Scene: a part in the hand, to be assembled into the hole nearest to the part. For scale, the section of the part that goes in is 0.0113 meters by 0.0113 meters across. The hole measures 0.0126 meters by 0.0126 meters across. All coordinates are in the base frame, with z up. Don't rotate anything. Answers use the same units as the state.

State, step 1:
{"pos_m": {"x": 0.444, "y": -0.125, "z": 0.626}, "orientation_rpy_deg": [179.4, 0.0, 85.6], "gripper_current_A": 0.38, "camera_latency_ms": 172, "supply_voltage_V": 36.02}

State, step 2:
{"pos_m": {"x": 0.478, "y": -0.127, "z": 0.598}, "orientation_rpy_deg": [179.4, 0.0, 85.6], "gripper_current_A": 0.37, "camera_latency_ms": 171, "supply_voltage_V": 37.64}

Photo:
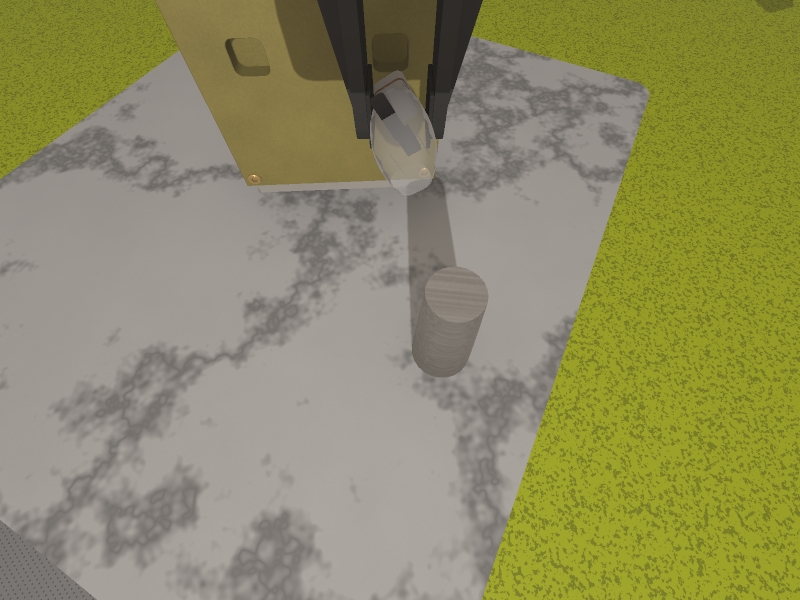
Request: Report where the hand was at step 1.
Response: {"x": 0.444, "y": -0.125, "z": 0.626}
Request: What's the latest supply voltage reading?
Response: 37.64 V
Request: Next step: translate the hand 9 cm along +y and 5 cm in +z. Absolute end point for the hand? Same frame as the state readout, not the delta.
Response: {"x": 0.478, "y": -0.037, "z": 0.648}
